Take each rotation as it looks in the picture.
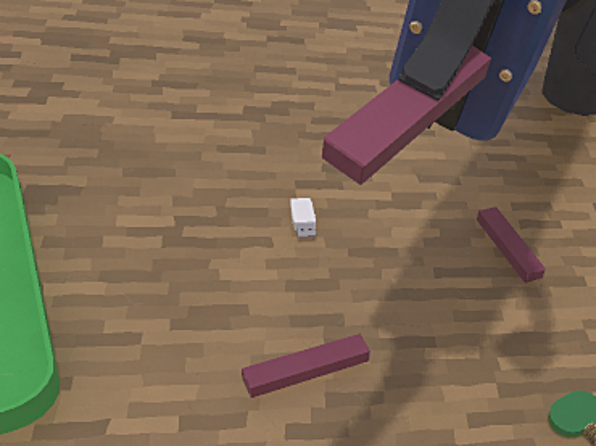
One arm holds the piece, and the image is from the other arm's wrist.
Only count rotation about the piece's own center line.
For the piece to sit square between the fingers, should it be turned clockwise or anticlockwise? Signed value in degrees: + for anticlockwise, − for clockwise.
-2.3

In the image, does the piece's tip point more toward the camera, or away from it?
Toward
